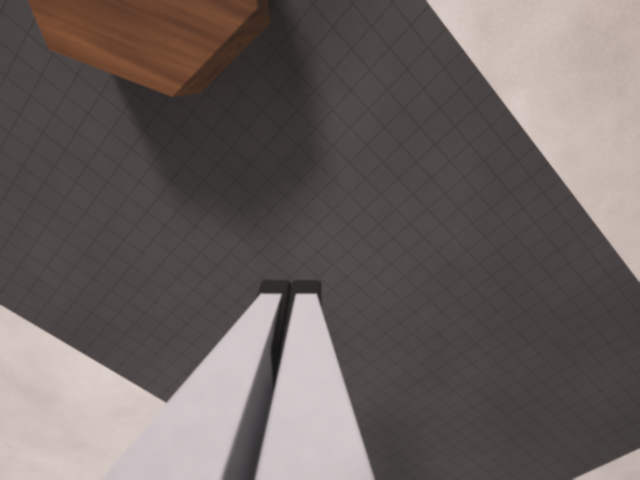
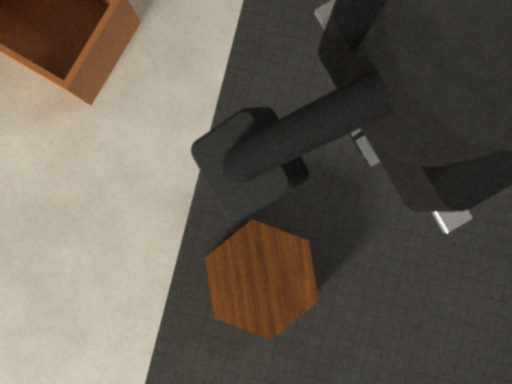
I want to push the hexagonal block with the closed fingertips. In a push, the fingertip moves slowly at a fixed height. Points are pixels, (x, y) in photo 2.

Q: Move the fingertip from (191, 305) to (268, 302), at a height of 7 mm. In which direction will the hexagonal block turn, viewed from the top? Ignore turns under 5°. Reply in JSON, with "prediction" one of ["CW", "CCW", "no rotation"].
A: {"prediction": "CCW"}
